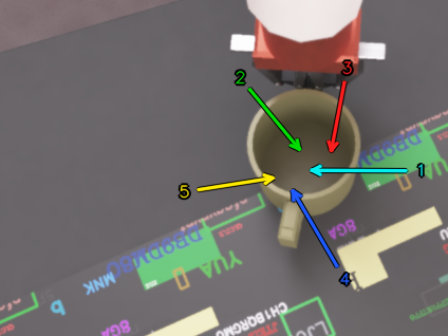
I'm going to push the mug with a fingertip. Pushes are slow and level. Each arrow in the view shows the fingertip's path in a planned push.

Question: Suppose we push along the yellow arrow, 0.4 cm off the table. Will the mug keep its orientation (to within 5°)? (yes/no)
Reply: yes
